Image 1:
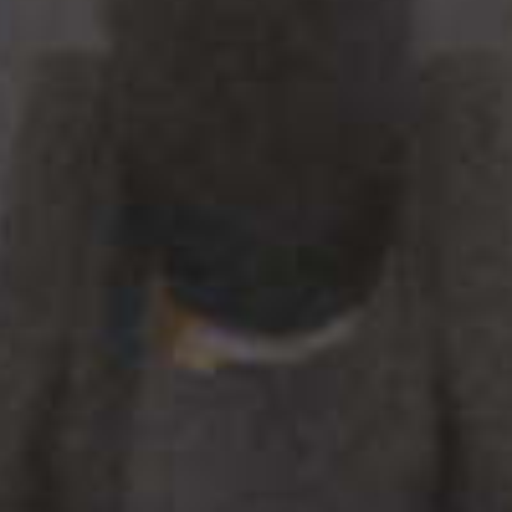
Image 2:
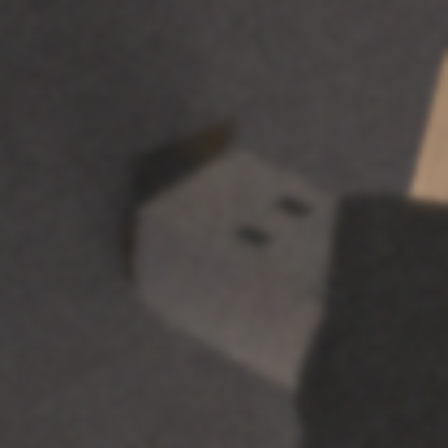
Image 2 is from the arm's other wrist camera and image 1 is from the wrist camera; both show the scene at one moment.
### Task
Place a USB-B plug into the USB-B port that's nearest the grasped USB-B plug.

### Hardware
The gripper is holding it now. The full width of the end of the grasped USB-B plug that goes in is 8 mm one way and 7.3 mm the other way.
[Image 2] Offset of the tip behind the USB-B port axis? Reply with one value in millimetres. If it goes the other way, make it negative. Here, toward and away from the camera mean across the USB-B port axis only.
1.1

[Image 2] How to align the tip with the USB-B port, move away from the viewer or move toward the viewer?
Toward

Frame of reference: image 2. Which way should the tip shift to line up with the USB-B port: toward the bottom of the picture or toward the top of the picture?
Up

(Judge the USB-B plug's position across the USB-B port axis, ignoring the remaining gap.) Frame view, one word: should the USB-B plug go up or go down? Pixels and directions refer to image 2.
up

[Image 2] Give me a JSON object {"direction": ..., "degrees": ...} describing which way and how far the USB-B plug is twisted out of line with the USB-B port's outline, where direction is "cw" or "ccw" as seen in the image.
{"direction": "ccw", "degrees": 9}

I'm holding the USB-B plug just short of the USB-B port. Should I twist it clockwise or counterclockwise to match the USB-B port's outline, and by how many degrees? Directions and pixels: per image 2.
Clockwise, 9 degrees.

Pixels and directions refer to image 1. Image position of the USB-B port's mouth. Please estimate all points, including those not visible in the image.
[241, 285]

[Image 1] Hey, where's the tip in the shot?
[274, 282]

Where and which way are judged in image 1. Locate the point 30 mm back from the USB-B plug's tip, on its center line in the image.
[265, 40]

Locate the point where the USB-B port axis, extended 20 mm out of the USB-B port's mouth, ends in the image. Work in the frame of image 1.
[222, 148]

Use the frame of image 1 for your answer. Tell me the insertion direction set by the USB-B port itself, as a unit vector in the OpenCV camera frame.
[-0.01, 0.39, 0.92]

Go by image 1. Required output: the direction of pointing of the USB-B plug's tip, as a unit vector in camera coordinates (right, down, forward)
[-0.02, 0.40, 0.92]

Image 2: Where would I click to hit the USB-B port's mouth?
[175, 201]

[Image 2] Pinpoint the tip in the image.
[180, 230]

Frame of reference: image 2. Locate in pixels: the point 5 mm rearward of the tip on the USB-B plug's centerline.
[255, 270]

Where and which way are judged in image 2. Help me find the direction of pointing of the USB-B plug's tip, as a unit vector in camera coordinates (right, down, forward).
[-0.85, -0.42, 0.32]

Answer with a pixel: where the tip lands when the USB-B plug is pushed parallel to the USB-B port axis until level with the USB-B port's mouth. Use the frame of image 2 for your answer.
[172, 226]

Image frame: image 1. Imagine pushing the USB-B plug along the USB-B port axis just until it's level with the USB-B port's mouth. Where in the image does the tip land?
[274, 285]

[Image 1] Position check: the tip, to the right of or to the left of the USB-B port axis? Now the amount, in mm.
Right, 1.6 mm
